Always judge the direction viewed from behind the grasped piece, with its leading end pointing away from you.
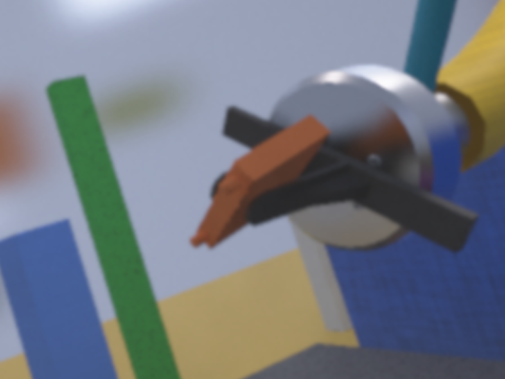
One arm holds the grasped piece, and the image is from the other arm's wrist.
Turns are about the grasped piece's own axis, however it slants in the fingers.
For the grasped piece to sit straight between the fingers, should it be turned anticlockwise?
no
